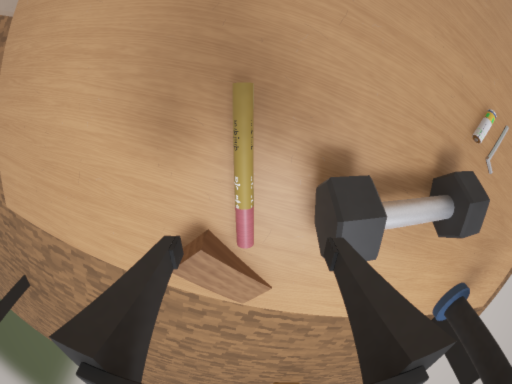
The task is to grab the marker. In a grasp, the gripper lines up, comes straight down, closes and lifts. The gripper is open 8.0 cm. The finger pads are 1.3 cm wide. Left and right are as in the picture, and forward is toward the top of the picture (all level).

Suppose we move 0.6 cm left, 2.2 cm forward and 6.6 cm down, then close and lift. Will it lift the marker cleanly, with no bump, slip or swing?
No
